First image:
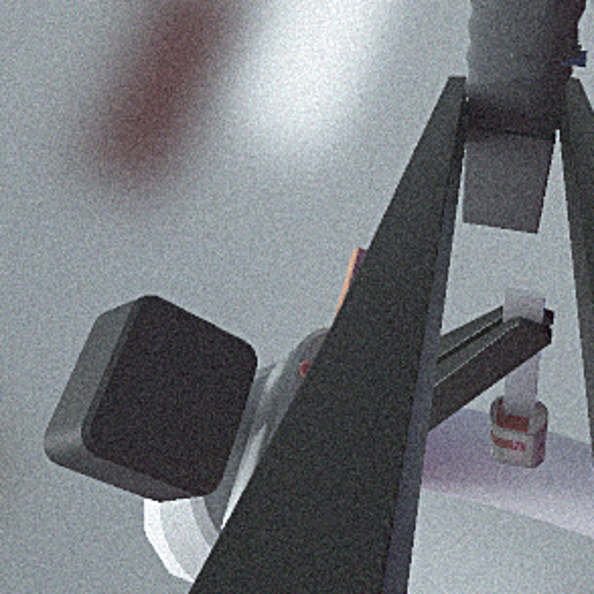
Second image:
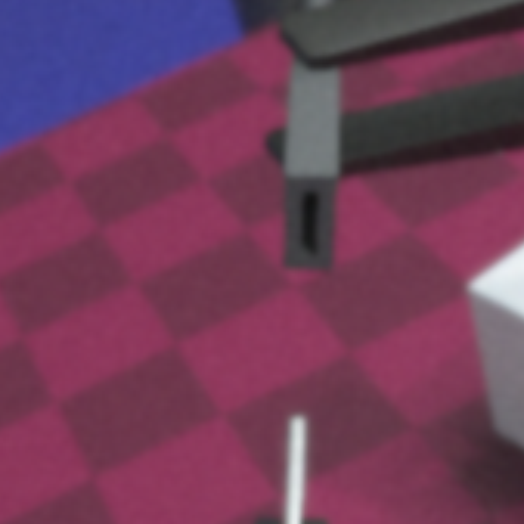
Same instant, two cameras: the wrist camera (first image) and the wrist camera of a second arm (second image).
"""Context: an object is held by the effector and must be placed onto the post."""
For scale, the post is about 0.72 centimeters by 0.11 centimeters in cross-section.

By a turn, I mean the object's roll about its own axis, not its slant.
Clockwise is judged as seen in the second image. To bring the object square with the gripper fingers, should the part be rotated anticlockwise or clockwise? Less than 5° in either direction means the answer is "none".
clockwise

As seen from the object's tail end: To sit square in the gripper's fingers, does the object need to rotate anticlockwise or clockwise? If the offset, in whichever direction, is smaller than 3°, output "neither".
anticlockwise
